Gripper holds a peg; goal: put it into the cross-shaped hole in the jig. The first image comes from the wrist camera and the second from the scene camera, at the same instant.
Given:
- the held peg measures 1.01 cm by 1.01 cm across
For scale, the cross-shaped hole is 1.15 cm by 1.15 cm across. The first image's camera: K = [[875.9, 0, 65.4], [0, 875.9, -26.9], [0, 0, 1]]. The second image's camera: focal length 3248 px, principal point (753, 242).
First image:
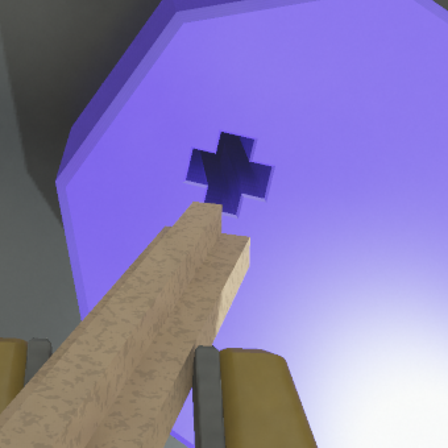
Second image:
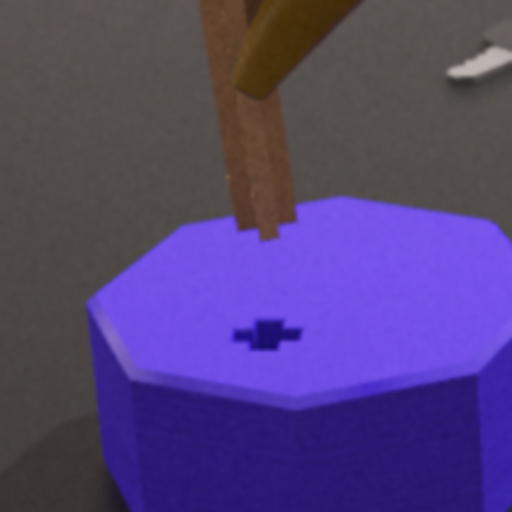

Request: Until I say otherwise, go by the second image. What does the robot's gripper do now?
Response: Tilt the peg's rear end 3° right and 16° farther from the camera, pivoting on its leading end. Turn it 12° clockwise, as seen from its rear end. Move the peg 2 mm left and 5 mm farther from the camera. Then guide it straight in.
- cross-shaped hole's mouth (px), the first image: (228, 174)
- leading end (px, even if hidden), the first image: (207, 244)
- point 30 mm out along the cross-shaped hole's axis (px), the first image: (256, 259)
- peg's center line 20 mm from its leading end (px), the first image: (166, 305)
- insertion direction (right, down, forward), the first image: [0.08, -0.09, 0.99]
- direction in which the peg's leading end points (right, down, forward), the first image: [0.35, -0.01, 0.94]
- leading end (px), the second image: (266, 222)
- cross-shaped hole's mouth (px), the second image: (265, 334)
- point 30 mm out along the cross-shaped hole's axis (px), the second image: (252, 171)
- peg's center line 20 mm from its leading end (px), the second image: (251, 128)
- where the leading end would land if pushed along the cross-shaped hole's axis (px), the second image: (276, 345)
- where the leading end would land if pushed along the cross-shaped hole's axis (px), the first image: (195, 182)
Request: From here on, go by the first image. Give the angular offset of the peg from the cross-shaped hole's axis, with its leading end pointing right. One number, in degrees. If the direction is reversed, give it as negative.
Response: 14
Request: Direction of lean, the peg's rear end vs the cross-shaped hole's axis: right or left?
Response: left
